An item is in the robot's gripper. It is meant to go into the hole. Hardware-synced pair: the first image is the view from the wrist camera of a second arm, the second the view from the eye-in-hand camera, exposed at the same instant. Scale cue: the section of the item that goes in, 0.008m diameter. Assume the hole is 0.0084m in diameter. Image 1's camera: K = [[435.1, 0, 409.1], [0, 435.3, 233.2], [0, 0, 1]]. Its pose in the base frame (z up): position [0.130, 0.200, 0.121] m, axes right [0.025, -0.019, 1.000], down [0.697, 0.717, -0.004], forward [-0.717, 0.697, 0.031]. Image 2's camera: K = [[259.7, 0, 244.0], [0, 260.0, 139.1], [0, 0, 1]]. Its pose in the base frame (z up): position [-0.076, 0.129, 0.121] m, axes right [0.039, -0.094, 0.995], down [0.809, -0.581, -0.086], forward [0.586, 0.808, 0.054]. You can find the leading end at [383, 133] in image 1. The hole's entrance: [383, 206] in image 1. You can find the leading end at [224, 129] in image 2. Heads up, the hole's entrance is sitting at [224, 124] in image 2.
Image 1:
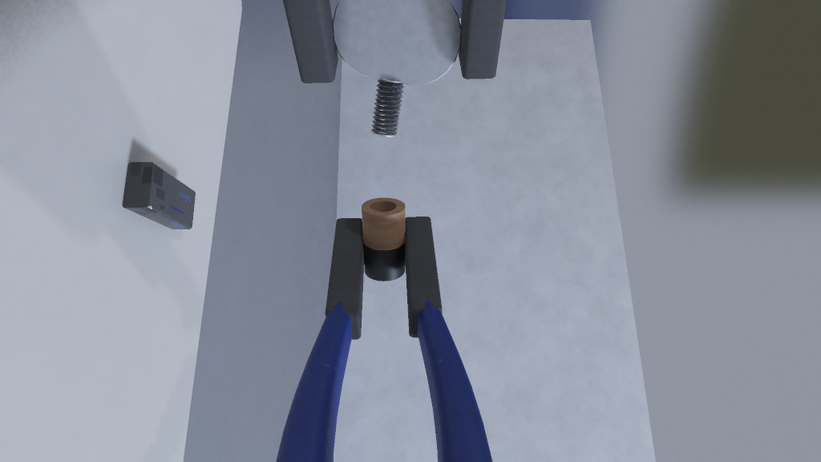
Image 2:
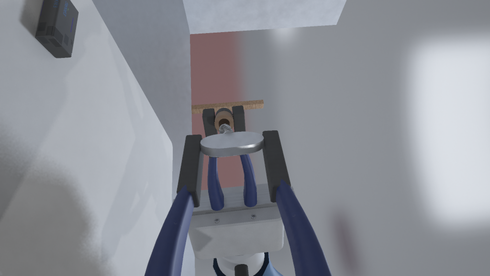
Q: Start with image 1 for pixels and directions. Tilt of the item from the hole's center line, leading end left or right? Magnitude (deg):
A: Left, 9 degrees

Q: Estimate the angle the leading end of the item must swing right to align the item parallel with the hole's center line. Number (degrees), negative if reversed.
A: 9

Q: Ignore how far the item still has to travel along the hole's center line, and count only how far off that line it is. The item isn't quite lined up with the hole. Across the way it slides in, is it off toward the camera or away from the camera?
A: away
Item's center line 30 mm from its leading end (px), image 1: [398, 23]
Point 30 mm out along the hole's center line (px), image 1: [381, 110]
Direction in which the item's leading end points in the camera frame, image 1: [-0.16, 0.88, 0.45]
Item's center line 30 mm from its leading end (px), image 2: [233, 145]
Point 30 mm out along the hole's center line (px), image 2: [224, 137]
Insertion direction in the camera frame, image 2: [-0.08, -0.33, 0.94]
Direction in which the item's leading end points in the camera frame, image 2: [-0.23, -0.31, 0.92]
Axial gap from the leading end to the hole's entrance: 2.25 cm
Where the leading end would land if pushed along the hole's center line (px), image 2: [224, 120]
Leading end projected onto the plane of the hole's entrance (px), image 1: [385, 202]
